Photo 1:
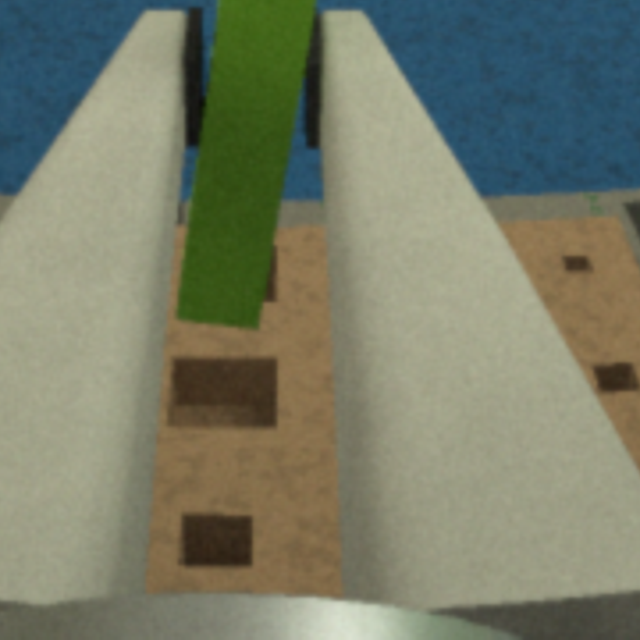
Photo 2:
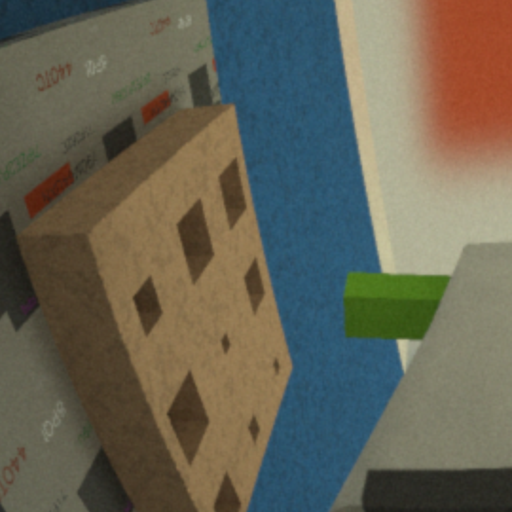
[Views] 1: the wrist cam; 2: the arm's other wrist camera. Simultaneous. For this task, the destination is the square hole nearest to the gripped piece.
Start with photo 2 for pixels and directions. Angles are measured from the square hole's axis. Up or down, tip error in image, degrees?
Up 6°
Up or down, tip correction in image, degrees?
Down 6°
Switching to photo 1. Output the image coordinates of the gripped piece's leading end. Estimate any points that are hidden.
(218, 301)
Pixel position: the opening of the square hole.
(216, 540)
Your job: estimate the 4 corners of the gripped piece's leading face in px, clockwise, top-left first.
(180, 273), (258, 283), (258, 330), (175, 320)
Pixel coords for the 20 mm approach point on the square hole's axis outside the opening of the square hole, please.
(213, 473)
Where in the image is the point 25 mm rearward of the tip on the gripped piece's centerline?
(238, 174)
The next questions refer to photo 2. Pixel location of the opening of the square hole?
(148, 305)
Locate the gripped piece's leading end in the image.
(346, 304)
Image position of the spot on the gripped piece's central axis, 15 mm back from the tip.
(400, 306)
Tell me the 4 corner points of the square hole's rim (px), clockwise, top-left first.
(150, 274), (163, 313), (146, 337), (132, 297)
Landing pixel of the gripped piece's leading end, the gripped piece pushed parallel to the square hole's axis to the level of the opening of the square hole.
(150, 310)
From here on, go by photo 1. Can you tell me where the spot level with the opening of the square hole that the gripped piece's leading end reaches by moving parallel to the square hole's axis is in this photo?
(226, 538)
